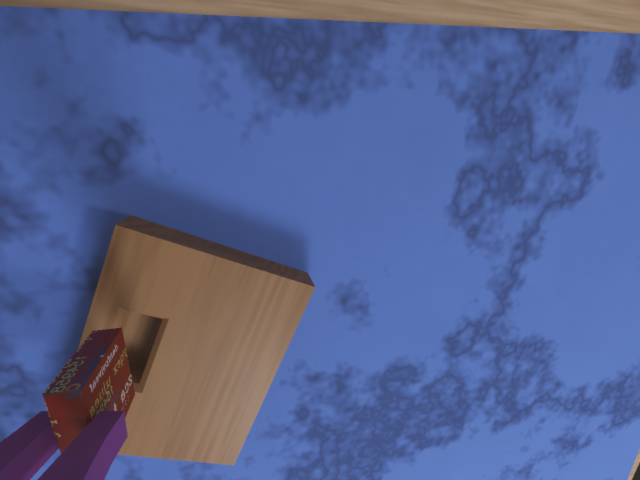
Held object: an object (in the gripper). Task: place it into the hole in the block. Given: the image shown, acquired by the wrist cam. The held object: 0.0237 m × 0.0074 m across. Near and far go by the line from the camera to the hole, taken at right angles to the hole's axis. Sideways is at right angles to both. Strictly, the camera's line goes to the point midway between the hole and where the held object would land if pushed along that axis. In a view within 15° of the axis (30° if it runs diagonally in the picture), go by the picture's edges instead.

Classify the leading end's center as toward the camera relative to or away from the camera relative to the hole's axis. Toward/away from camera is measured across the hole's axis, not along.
toward

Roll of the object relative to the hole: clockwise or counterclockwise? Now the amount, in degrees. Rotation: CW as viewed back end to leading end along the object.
counterclockwise, 23 deg

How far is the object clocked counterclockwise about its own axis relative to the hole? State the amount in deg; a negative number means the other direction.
23

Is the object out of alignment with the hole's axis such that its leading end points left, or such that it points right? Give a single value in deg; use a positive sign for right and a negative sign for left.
0

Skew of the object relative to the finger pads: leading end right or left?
left

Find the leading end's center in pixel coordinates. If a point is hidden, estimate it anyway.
x=115, y=362

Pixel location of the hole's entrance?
x=131, y=352

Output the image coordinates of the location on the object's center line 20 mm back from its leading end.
x=83, y=418

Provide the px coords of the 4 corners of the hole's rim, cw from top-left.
x=124, y=313, x=161, y=321, x=137, y=387, x=101, y=381

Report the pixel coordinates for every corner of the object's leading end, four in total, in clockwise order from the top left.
x=95, y=331, x=120, y=328, x=133, y=391, x=110, y=395

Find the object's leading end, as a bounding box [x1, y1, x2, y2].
[95, 328, 133, 395]

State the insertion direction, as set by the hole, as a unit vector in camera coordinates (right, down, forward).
[-0.22, -0.30, 0.93]

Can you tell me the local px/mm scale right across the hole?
3.1

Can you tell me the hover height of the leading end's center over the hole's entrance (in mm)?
14.3 mm

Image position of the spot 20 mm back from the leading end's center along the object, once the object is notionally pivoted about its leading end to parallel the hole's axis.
x=83, y=419

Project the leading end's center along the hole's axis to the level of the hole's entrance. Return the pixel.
x=131, y=334
